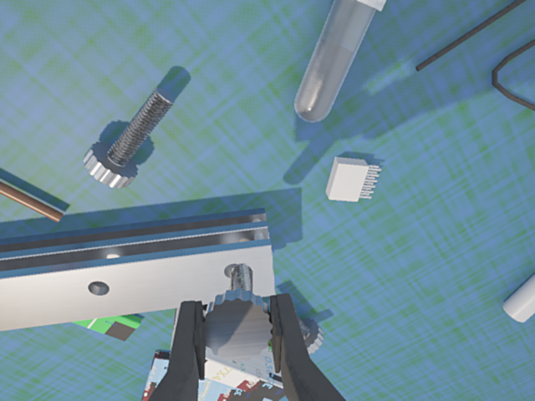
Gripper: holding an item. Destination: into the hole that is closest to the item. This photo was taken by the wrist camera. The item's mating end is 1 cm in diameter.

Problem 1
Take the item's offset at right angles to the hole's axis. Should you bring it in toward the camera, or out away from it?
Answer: Out away from it
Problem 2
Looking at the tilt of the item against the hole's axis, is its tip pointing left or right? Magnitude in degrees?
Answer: 4 degrees right
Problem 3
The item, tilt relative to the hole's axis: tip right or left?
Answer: right
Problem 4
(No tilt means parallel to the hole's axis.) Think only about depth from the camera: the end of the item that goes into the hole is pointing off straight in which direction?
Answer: Away from the camera
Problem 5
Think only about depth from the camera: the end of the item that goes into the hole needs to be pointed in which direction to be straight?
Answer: Toward the camera
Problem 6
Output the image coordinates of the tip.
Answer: (242, 272)
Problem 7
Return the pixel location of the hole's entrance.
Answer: (234, 271)
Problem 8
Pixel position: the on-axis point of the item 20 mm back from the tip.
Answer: (240, 292)
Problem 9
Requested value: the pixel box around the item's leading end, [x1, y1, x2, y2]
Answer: [231, 262, 252, 282]
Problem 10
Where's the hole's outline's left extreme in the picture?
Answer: (223, 272)
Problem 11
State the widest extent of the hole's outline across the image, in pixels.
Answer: 20
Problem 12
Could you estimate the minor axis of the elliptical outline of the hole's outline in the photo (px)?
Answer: 15
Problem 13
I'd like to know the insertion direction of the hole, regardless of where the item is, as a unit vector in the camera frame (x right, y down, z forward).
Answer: [-0.11, -0.54, 0.84]
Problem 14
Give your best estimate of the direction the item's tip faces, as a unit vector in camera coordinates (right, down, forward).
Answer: [-0.03, -0.23, 0.97]
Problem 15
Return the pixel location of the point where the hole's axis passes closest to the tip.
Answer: (235, 295)
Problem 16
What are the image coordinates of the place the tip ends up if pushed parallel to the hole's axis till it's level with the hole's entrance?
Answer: (240, 249)
